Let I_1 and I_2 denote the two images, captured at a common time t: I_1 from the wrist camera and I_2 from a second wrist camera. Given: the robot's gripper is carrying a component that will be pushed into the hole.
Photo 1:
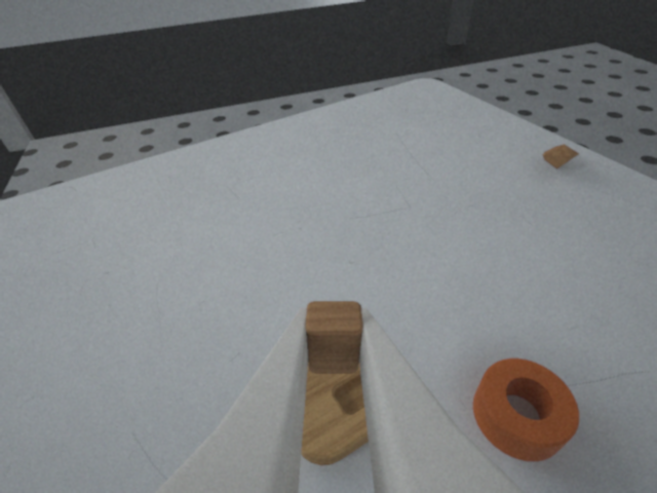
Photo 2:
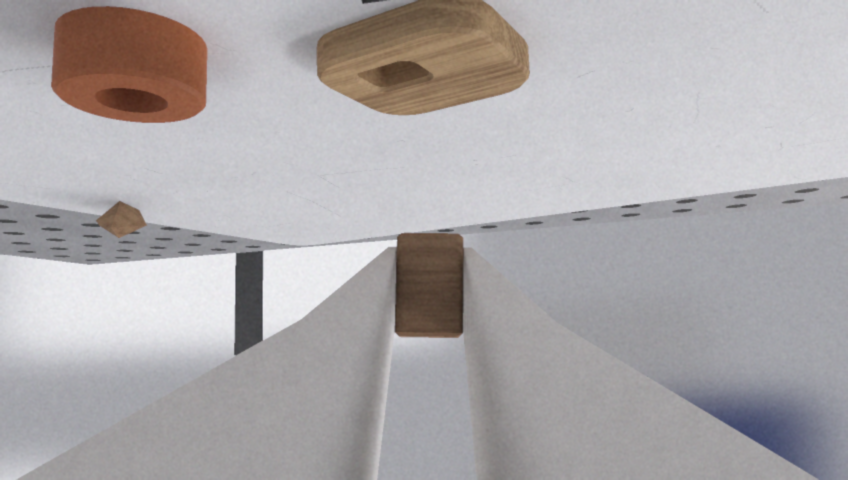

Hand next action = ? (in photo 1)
Tilt the component's rear end 3° left, pivoting on its tip. Roll it 31° counterclockwise, as seen from its rear end. Move the component 8 mm right and 9 mm farther from the camera. Then push it straight in.
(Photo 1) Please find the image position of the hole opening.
(357, 392)
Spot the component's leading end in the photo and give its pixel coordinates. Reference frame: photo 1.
(333, 358)
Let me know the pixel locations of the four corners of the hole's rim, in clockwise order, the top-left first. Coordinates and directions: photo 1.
(331, 390), (365, 369), (383, 394), (348, 416)
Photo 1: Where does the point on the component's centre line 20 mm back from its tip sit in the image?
(334, 320)
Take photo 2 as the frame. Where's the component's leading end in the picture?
(430, 236)
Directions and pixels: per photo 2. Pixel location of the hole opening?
(393, 77)
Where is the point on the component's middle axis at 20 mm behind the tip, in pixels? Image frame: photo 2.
(428, 326)
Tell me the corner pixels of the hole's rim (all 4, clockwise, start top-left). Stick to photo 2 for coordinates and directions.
(352, 76), (407, 60), (433, 77), (380, 92)
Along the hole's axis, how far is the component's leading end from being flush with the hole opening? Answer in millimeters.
42 mm
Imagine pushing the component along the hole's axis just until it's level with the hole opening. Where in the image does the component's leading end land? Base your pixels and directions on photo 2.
(424, 60)
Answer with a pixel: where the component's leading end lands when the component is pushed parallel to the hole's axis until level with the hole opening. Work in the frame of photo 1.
(337, 416)
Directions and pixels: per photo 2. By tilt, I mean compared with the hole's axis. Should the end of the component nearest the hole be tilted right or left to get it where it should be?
left
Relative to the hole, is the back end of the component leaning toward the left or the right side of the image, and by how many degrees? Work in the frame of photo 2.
Toward the left side, 3 degrees
